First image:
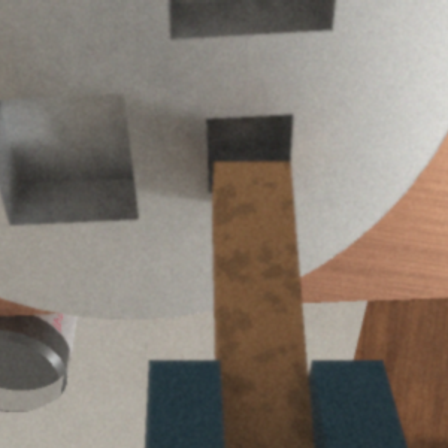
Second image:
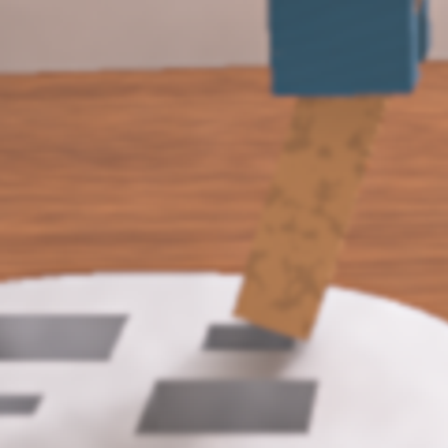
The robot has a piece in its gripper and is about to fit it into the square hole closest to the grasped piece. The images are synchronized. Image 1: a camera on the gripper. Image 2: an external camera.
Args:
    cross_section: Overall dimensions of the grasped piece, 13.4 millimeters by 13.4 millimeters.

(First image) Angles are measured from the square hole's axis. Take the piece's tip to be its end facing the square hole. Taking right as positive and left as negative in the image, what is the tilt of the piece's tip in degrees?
3°

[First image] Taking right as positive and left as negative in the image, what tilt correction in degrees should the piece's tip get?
-3°

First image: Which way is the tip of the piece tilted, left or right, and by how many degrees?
Right, 3 degrees

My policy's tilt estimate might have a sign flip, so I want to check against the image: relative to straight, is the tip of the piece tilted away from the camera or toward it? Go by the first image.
The tip is tilted toward the camera.

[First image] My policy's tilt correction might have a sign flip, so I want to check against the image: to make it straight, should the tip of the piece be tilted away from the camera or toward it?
The tip should be tilted away from the camera.

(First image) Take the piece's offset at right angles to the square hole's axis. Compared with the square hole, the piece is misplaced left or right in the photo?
Left

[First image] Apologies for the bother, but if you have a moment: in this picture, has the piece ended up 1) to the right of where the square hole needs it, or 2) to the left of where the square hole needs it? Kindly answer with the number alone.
2

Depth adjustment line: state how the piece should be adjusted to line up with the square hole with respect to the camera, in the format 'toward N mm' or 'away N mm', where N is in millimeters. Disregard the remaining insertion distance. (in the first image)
toward 4.2 mm

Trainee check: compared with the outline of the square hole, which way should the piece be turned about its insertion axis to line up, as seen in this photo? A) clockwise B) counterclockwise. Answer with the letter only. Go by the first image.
B
